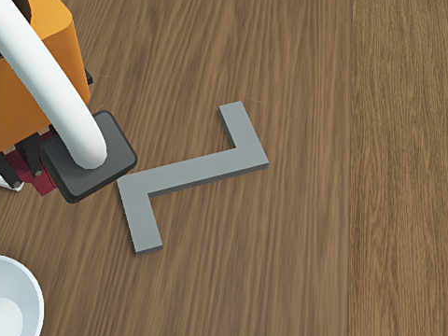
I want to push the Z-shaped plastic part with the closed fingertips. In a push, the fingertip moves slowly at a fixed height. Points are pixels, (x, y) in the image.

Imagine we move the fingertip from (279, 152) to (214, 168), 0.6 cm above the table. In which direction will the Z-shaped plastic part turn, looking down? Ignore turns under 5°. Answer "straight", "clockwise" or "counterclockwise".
straight
